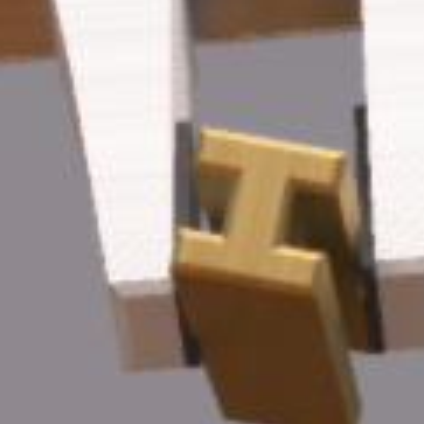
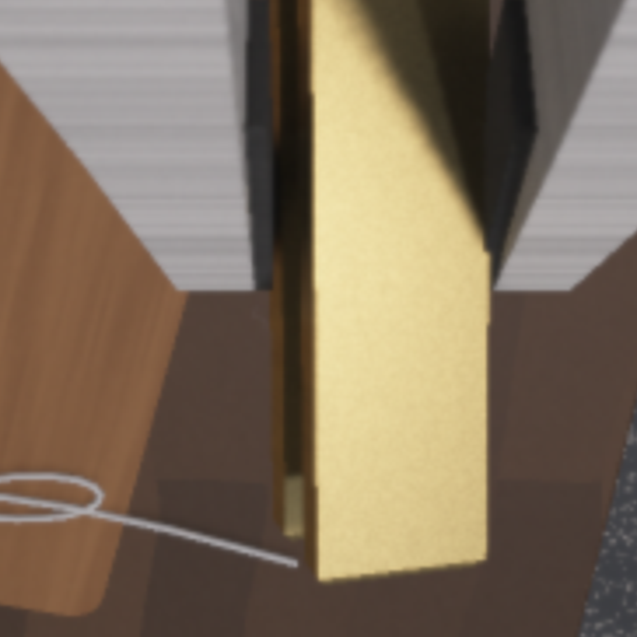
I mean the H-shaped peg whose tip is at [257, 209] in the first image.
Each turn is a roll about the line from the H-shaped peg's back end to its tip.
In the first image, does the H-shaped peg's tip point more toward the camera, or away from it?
Toward
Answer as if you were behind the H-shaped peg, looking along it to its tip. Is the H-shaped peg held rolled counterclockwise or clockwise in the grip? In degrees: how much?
16° counterclockwise
